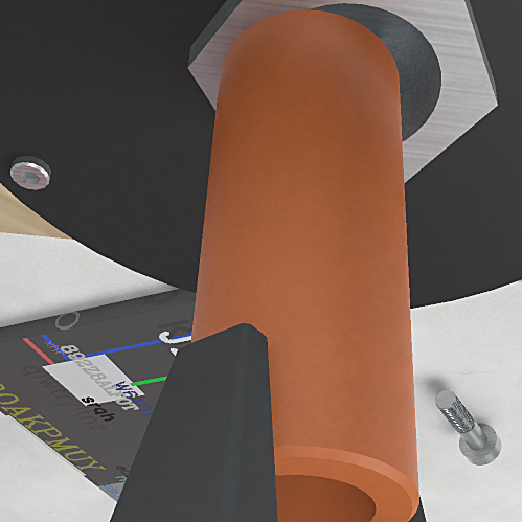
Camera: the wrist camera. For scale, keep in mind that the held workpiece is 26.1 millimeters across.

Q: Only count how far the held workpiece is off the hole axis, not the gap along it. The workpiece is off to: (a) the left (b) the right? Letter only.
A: a
